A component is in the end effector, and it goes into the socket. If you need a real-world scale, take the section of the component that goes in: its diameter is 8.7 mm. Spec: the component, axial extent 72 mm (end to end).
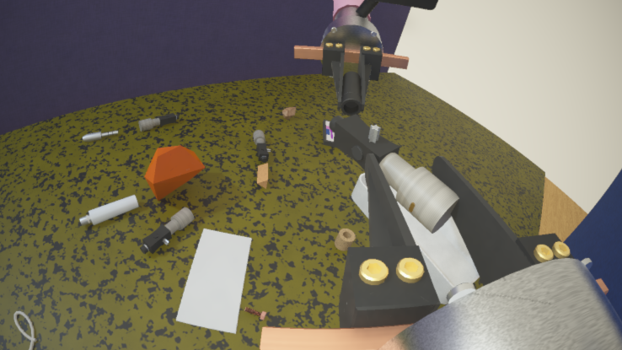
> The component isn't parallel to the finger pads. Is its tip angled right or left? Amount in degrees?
left, 35 degrees
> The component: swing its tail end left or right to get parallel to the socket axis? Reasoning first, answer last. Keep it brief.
Tip at [335, 122]
50 mm back along its center line: [408, 182]
If it were straight, that would be at [327, 199]
The difference has a component of 81.7 px right
At about 2.47 px/mm, that's 81.7 / 2.47 = 33.1 mm
Its tail end leans asin(33.1 / 50) = 41° that way, so its tip points left
=> left
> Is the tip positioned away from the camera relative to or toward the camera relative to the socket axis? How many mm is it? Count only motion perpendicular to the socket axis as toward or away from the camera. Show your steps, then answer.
Tip at [335, 122], socket at [351, 107]
Gap along the axis ≈ 31.9 mm
Pushed straight in, it lands at [338, 91]
Its miss has a component of 15.1 px toward the camera
Scale that way ≈ 1.39 px/mm
Offset = 15.1 / 1.39 = 10.9 mm
=> toward, 10.9 mm
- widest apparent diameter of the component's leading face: 16 px
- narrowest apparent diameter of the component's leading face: 10 px
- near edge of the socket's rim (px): [351, 101]
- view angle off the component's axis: 52 degrees
